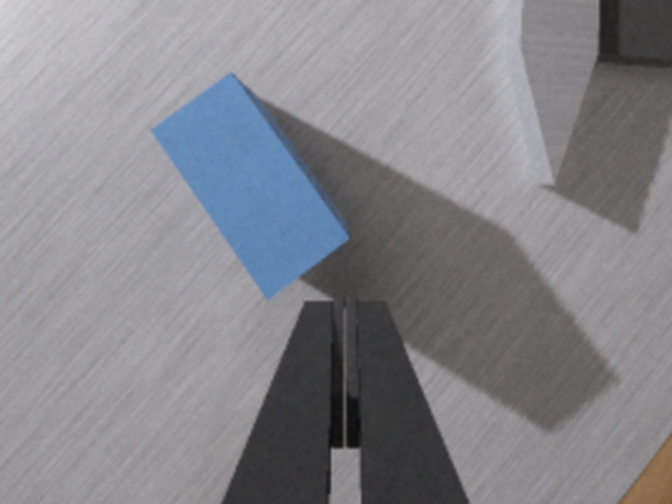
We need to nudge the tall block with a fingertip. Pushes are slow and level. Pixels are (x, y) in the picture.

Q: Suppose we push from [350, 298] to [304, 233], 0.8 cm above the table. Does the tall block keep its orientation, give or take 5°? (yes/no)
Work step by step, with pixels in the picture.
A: In the picture, it goes mostly up.
The center of mass is at [261, 182]. Projected to the push's height, it's at [269, 181].
The push's line passes through the center of mass.
Pushing up, through the center of mass, slides it with almost no turn.
Answer: yes
